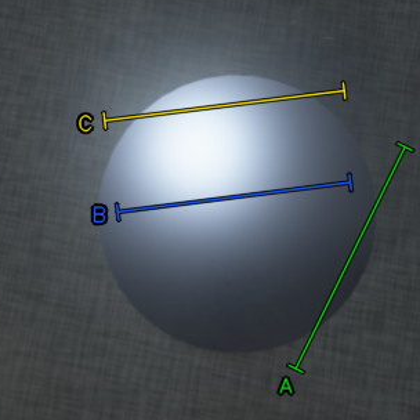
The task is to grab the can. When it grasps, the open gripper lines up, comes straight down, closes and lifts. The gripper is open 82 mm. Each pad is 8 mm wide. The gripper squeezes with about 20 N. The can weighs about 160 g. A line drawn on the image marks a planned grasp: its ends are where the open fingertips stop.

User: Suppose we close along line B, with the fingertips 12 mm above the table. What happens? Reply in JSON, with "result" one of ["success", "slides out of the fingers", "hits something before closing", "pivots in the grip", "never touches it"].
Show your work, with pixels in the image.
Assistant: Open fingertips: (117, 212) and (350, 182)
Way in: a finger hits the can at (102, 194).
Answer: {"result": "hits something before closing"}
